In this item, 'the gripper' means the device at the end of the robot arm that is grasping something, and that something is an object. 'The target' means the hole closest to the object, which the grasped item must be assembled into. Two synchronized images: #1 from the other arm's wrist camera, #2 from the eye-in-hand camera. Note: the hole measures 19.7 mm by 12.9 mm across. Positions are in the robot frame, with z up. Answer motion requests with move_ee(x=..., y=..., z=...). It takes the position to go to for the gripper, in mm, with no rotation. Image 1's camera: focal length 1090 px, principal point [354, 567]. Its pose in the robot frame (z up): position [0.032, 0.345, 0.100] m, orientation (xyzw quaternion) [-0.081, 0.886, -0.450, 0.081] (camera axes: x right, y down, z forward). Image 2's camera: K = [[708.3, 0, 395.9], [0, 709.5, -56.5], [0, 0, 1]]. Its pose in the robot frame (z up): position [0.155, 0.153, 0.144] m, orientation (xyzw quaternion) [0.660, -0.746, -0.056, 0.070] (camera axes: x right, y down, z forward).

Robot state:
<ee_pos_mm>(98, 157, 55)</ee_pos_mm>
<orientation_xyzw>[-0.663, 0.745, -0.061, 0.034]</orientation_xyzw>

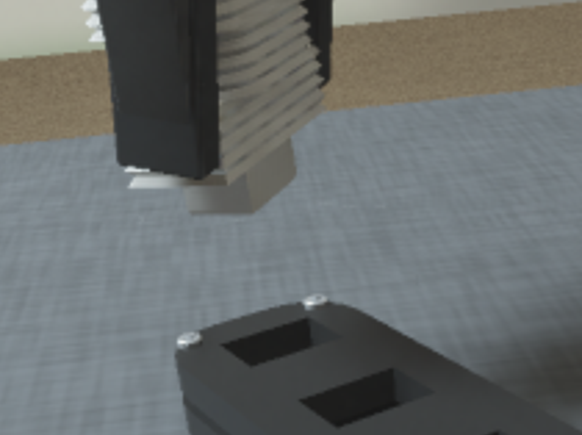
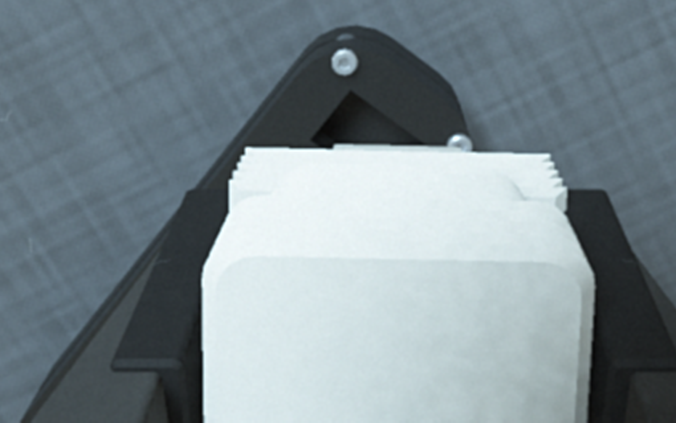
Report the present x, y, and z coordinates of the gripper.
(98, 157, 55)

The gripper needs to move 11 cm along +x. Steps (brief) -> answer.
Now at (98, 157, 55)
Move by (110, 0, 0)
x: 98 + 110 = 208
y: 157 + 0 = 157
z: 55 + 0 = 55
Answer: move_ee(x=208, y=157, z=55)

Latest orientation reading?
[-0.663, 0.745, -0.061, 0.034]
